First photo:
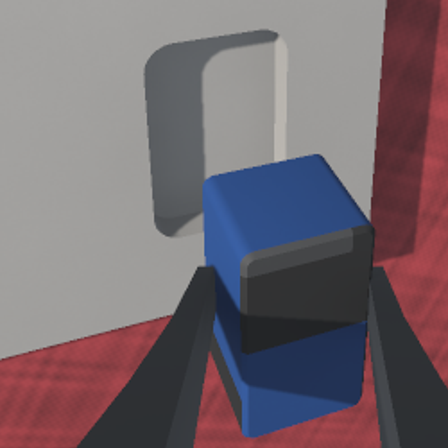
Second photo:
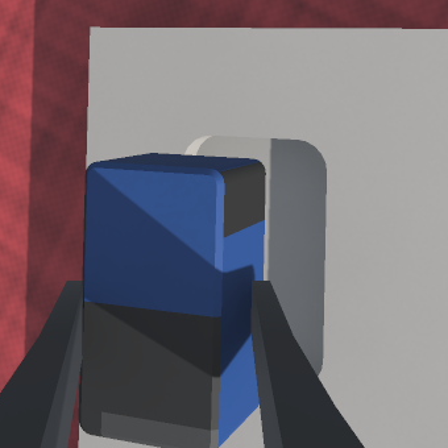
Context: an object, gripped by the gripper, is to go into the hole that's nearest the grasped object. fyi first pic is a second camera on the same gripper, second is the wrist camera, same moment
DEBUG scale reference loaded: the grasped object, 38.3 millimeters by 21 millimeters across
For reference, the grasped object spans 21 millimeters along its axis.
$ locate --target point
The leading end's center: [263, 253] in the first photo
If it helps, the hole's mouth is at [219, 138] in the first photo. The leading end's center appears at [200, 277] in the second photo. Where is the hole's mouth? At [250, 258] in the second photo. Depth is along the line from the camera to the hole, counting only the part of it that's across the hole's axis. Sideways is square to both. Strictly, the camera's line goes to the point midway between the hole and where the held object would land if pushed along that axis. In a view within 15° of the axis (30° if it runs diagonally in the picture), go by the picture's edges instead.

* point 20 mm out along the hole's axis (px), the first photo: [251, 195]
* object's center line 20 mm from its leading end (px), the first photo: [306, 336]
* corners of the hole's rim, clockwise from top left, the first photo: [141, 48], [287, 25], [284, 213], [155, 243]
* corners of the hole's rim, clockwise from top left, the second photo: [183, 134], [327, 141], [322, 392], [177, 370]
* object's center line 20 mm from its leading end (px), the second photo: [149, 304]
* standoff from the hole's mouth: 32.5 mm
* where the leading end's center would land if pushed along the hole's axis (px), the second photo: [261, 245]
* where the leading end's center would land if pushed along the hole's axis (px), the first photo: [209, 151]

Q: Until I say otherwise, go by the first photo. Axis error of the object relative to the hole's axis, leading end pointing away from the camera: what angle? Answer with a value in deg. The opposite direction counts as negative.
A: 0.0

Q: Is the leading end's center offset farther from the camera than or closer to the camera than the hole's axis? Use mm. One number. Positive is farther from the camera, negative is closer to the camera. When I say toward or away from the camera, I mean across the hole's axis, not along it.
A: +1.7

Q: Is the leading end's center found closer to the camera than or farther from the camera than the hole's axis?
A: farther

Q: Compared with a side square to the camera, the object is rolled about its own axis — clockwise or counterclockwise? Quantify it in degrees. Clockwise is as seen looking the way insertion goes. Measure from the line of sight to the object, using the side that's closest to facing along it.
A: clockwise, 20.9 degrees

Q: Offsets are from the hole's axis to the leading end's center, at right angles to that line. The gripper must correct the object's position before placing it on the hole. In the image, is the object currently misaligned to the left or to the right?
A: To the left

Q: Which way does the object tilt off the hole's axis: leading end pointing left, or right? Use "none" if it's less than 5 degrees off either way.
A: none

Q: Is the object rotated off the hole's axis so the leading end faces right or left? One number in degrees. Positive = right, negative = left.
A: 0.0

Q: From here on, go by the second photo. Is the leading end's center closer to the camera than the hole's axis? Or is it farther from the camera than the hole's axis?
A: closer

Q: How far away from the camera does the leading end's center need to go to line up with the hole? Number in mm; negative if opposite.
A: +3.2
